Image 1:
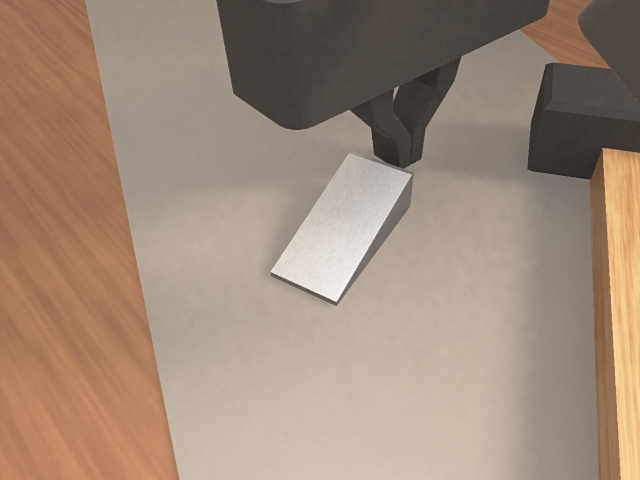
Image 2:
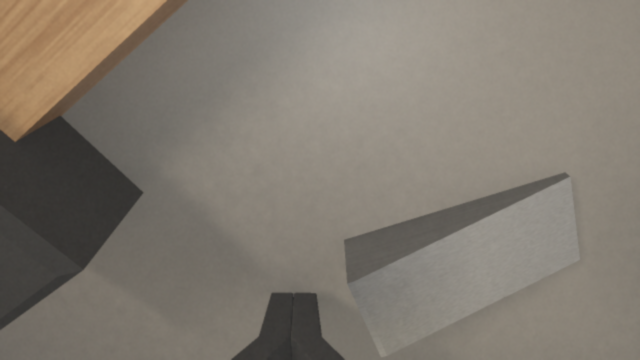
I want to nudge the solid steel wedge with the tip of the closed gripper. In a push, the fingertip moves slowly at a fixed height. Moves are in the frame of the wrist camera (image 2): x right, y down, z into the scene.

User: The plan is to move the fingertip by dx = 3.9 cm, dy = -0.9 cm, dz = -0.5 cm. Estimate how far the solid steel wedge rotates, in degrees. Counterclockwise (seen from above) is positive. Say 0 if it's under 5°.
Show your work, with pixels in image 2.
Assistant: The push goes from [294, 312] to [407, 291].
In image 2, it goes mostly right.
The center of mass is at [439, 268]. Projected to the push's height, it's at [437, 264].
The push's line passes below the center of mass.
Pushing right, below the center of mass, turns it counterclockwise.
Answer: 10

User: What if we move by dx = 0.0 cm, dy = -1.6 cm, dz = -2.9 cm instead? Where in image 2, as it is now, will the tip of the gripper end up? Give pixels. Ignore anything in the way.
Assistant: [288, 288]
